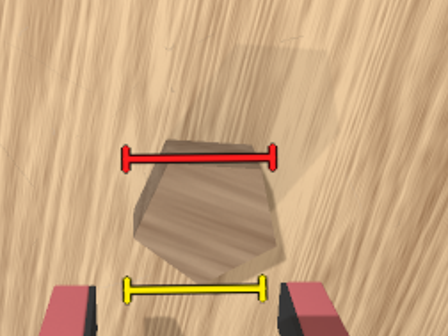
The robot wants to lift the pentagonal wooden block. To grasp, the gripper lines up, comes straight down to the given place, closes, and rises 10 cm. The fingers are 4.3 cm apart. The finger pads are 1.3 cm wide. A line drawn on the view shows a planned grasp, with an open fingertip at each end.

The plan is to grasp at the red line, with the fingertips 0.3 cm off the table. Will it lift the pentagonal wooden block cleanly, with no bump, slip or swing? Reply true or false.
true
